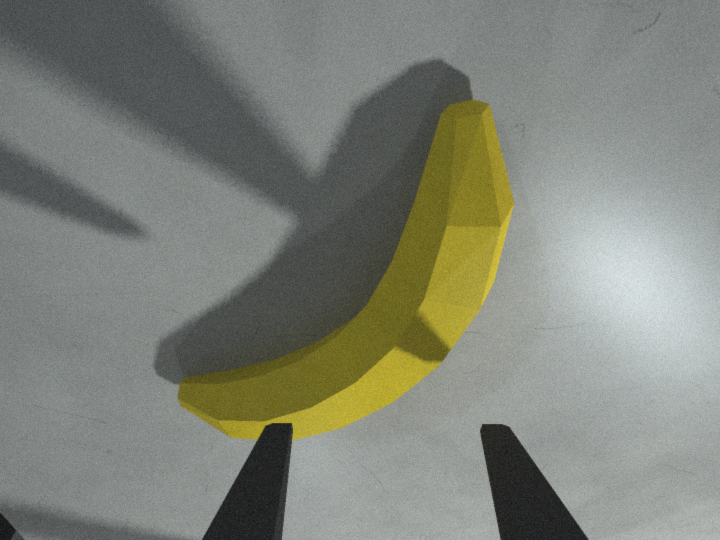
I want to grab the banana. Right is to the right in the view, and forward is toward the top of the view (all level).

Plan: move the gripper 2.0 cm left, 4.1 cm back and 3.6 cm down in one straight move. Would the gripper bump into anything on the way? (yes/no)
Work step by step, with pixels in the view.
Path of the gripper's tip: (387, 426) to (330, 397)
Height above the table: 4.4 cm to 0.7 cm
After 2.8 cm, a finger hits the banana at (276, 412).
Answer: yes

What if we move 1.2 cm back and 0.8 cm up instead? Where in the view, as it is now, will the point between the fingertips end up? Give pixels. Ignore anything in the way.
(386, 473)

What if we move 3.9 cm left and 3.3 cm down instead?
(271, 339)
